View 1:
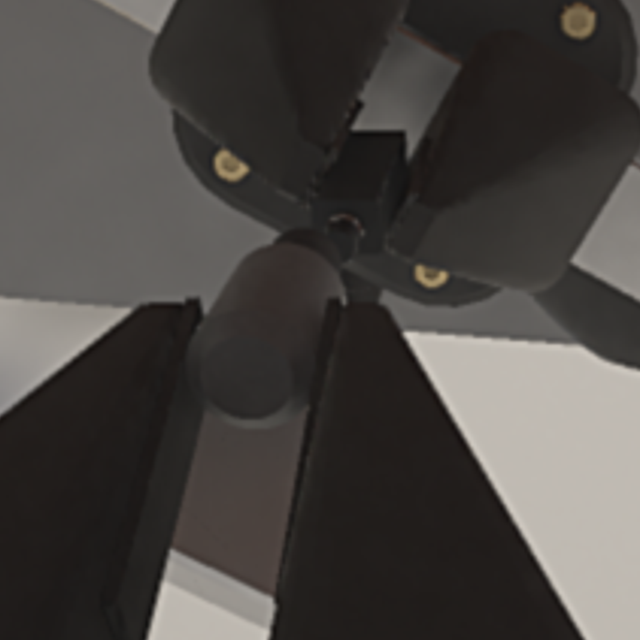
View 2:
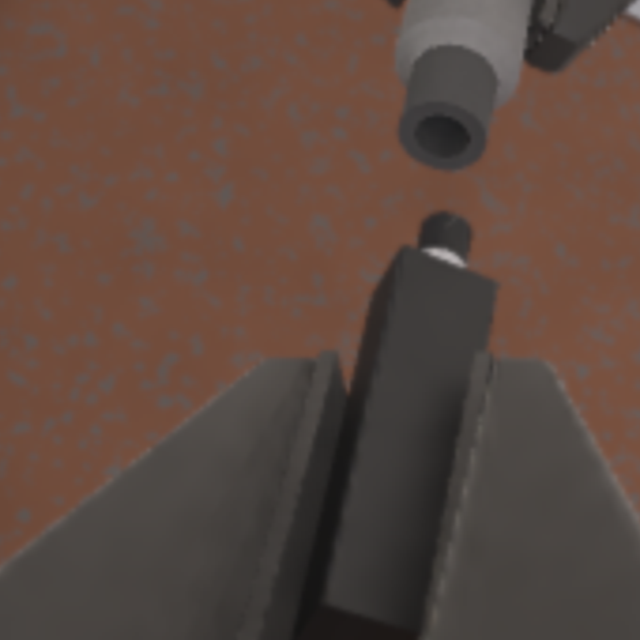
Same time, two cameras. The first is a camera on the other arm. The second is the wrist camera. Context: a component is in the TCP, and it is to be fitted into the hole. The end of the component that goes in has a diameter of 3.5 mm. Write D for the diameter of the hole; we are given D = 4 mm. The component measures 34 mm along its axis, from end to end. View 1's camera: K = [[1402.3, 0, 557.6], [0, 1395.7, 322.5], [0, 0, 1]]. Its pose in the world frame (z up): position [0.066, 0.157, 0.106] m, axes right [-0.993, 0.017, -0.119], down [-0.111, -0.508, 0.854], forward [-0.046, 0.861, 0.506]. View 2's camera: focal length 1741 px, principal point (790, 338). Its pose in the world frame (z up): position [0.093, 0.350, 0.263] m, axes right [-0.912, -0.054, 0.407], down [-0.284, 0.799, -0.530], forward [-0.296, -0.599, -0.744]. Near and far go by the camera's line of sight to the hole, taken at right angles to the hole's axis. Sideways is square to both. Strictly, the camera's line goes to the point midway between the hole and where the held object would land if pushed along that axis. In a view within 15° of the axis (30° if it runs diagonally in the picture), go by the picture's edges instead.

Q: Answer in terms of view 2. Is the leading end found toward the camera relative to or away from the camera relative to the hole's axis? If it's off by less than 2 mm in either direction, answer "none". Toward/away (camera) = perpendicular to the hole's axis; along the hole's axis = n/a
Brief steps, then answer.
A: View 2: leading end at (446, 230), hole at (442, 136)
View 1: leading end at (337, 247), hole at (304, 263)
Let g be the gap along the axis, d the offset away from view 2's camera, and s the offset to the right in view 2
s ≈ 1.6 mm
In view 2 it looks 6.0 mm out along the axis: 0.65 g + 0.76 d - 0.01 s = 6.0
In view 1 it looks 2.7 mm out along the axis: 0.38 g + 0.9 d + 0.22 s = 2.7
Solving: g = 12.3 mm, d = -2.6 mm
=> Toward

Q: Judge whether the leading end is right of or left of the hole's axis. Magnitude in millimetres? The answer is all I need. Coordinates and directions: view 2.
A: Right, 1.6 mm
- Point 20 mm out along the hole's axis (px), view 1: (337, 194)
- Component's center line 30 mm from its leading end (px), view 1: (375, 161)
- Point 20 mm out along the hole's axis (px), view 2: (400, 331)
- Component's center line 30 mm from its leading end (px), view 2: (374, 594)
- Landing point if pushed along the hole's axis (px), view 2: (469, 114)
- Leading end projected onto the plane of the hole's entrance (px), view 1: (316, 294)
